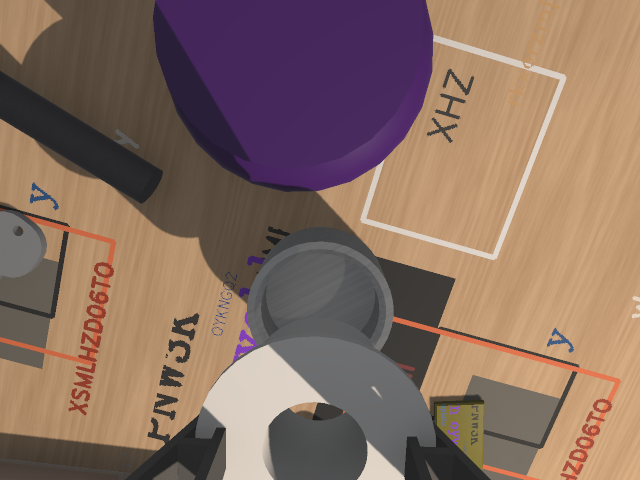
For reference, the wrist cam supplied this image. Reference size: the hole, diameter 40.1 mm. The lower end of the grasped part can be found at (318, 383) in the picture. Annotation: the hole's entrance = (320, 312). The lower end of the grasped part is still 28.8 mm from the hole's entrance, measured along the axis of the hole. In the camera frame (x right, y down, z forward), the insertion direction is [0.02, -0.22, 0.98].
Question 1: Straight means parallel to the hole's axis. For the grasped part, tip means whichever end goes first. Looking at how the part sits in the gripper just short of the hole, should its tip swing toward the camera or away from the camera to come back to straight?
Its tip should swing 3° toward the camera.
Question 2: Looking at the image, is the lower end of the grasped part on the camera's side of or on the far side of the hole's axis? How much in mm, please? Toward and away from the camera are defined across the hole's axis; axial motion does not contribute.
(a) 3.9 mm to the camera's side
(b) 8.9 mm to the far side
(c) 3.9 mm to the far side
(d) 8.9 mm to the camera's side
b
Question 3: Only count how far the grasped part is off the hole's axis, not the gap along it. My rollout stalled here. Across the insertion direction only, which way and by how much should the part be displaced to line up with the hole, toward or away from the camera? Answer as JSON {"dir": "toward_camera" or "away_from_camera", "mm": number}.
{"dir": "toward_camera", "mm": 8.9}
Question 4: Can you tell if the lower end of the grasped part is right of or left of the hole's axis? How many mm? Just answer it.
Right, 0.3 mm
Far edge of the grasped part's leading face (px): (316, 445)
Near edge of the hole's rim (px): (321, 255)
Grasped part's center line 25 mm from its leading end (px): (315, 438)
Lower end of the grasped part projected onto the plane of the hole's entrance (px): (320, 337)
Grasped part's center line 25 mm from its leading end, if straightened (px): (316, 443)
